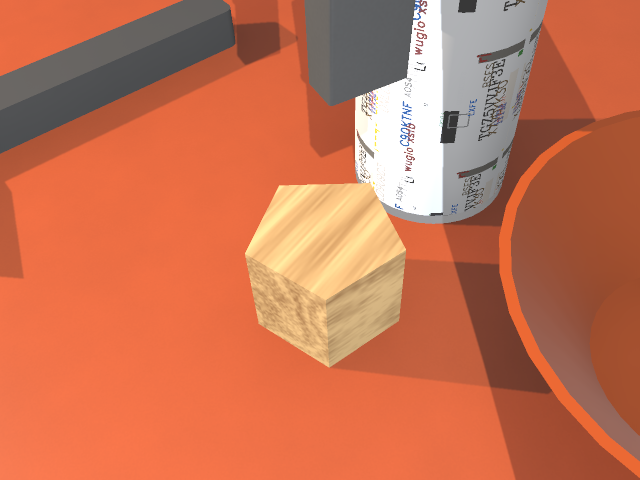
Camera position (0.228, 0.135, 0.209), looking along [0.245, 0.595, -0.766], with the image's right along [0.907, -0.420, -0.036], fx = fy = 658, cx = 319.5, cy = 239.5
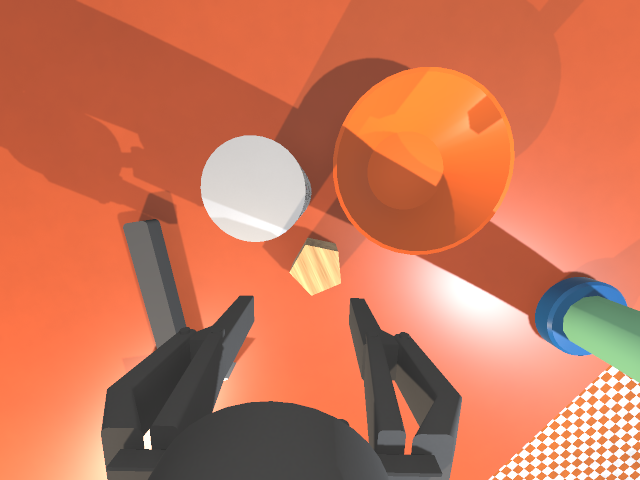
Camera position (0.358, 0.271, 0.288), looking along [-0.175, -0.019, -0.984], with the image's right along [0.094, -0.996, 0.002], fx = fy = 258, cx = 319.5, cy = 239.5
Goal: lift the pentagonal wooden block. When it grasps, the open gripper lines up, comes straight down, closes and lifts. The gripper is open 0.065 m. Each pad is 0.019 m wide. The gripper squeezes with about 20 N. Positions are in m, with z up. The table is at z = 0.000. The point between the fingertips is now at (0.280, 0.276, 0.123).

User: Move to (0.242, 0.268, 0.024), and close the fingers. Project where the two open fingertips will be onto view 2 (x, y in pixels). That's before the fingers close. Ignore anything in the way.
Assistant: (282, 301) and (342, 303)

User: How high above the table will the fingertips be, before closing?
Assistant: 0.024 m

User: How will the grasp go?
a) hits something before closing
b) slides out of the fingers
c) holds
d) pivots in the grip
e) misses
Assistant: e

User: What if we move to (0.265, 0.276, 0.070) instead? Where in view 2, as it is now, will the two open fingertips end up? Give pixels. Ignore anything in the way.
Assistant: (267, 298) and (340, 300)

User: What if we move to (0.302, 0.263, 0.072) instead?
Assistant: (285, 260) and (360, 262)

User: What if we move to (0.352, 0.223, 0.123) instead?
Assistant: (342, 209) and (444, 212)

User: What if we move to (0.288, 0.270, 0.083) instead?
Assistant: (273, 279) and (351, 280)

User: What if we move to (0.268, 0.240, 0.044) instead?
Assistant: (309, 287) and (375, 289)

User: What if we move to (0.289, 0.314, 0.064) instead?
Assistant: (228, 267) and (301, 268)

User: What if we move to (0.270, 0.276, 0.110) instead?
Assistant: (257, 313) and (345, 316)

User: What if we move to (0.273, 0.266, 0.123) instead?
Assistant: (268, 319) and (363, 321)
